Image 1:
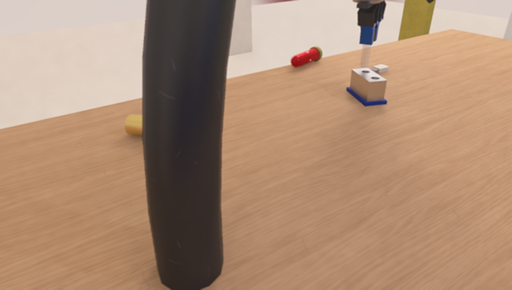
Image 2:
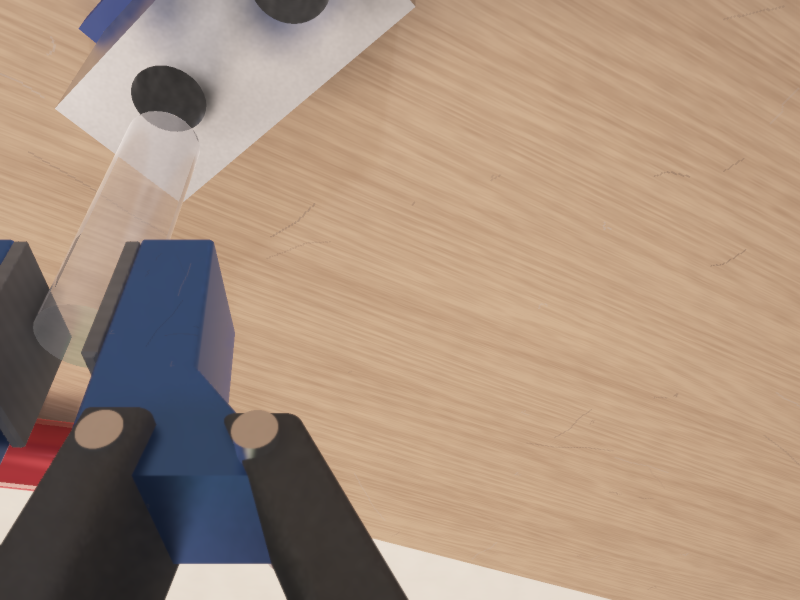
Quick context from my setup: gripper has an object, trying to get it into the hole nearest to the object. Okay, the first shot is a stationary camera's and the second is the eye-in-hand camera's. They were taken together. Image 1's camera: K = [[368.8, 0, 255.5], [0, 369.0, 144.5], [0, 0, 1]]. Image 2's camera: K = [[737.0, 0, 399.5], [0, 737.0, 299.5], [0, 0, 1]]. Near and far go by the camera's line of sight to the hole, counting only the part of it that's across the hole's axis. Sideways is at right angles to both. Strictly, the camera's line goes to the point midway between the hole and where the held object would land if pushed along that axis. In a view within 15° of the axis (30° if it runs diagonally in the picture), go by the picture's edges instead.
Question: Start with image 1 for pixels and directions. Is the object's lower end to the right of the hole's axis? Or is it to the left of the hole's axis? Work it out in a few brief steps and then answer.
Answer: Tip at (363, 66), hole at (365, 71)
Gap along the axis ≈ 7.4 mm
Pushed straight in, it lands at (363, 71)
Its miss has a component of 2.4 px to the left
Scale that way ≈ 0.64 px/mm
Offset = 2.4 / 0.64 = 3.8 mm
So: Left
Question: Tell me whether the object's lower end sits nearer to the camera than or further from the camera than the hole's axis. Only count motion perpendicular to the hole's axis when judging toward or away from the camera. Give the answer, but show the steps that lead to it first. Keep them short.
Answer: Image 1: tip at (363, 66), hole at (365, 71)
Image 2: tip at (165, 139), hole at (168, 99)
Let g be the gap along the axis, d the offset away from image 1's camera, and s the offset to the right in image 1
s ≈ -3.8 mm
In image 1 it looks 7.2 mm out along the axis: 0.95 g + 0.31 d = 7.2
In image 2 it looks 2.1 mm across the axis (right is positive): -0.72 d - 0.69 s = 2.1
Solving: g = 7.3 mm, d = 0.7 mm
So: Further
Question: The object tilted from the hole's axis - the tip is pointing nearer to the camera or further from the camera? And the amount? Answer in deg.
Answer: 0°
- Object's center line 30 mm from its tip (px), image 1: (366, 48)
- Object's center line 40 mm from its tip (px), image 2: (101, 295)
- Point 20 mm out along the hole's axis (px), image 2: (141, 162)
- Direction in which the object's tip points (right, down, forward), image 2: [0.00, -0.70, 0.71]
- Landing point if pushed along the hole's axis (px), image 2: (174, 118)
